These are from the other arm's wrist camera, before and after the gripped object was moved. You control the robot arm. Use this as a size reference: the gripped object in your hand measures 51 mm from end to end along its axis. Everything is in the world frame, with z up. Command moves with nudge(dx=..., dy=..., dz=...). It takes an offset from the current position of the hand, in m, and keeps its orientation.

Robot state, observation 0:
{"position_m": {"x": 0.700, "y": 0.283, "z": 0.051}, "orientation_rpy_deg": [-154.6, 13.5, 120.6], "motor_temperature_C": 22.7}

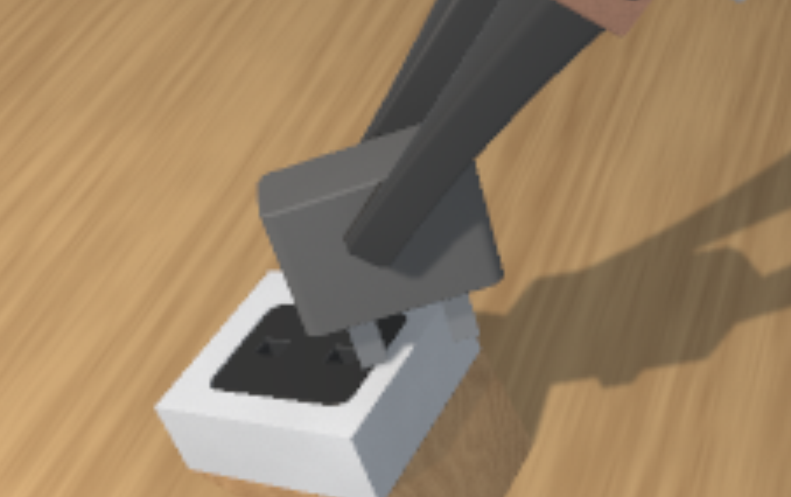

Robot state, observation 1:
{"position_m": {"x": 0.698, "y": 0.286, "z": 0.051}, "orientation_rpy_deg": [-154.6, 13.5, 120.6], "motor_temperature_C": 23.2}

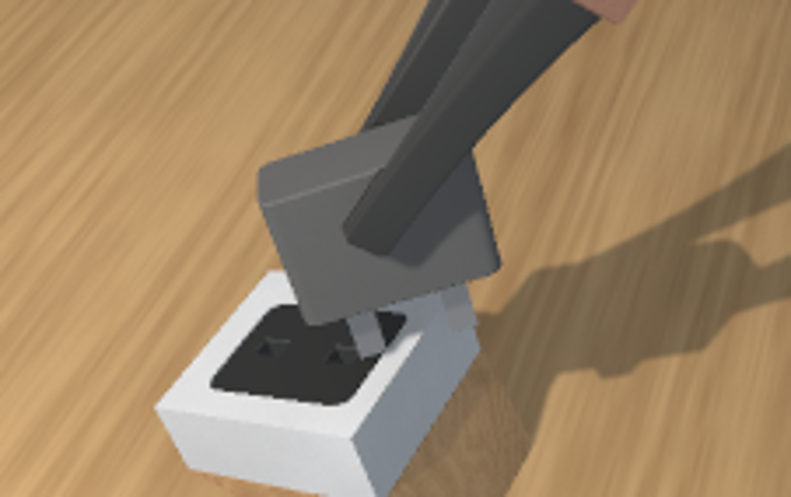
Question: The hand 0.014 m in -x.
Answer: nudge(dx=-0.014, dy=0.000, dz=0.000)

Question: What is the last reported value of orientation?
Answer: [-154.6, 13.5, 120.6]
